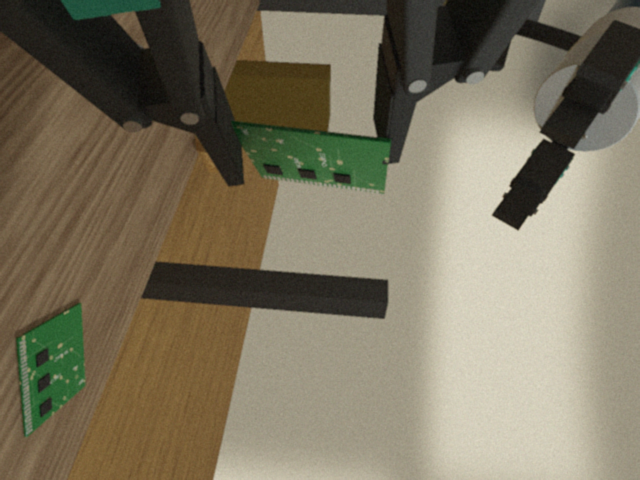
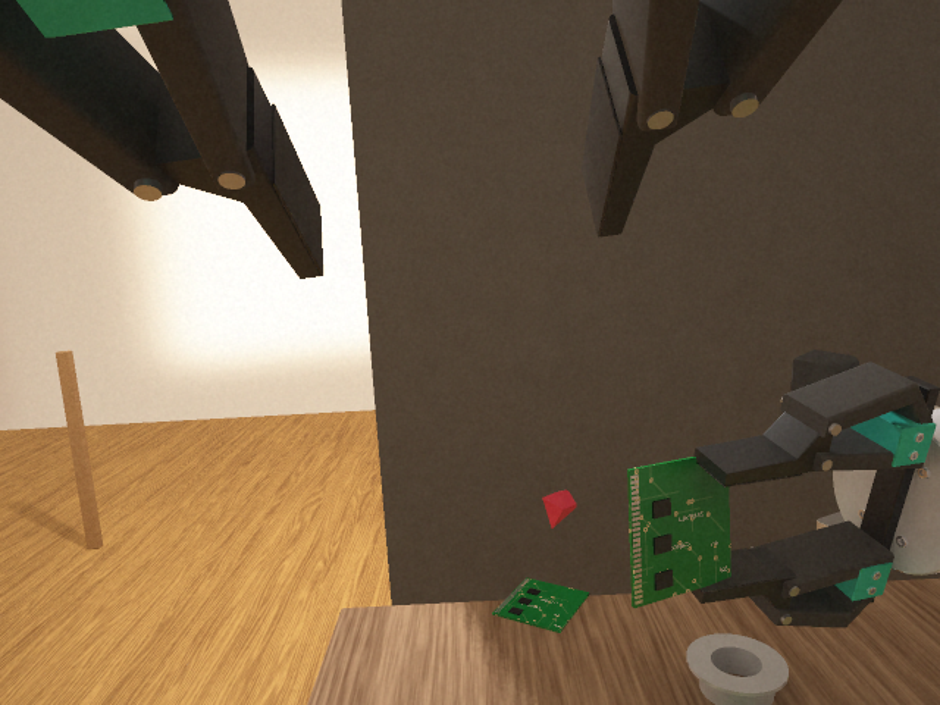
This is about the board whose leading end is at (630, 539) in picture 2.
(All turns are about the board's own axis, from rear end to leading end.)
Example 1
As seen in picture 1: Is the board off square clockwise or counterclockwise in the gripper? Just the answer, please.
clockwise

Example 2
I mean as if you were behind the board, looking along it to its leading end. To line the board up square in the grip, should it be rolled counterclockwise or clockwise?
counterclockwise

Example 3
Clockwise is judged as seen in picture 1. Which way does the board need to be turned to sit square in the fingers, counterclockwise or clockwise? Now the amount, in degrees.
18° counterclockwise

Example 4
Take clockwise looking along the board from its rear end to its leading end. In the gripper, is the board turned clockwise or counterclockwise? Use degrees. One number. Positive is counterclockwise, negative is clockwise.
-18
